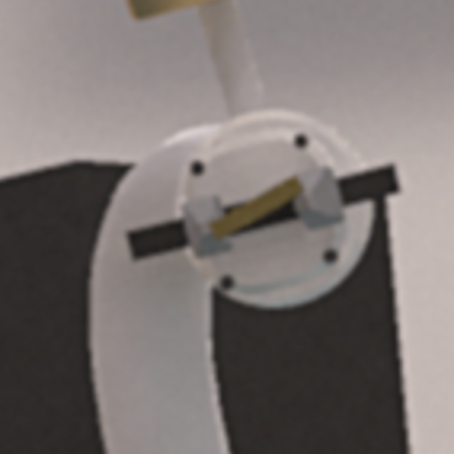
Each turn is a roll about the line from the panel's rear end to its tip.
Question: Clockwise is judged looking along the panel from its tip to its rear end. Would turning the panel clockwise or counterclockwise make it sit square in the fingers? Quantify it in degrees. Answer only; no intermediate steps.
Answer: Clockwise, 15.5°

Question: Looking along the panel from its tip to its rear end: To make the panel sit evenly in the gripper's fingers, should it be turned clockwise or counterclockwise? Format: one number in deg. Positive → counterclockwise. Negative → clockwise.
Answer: -15.5

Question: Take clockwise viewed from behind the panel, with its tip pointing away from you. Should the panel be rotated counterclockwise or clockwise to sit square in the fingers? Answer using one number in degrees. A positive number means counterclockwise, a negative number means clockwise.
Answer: 15.5
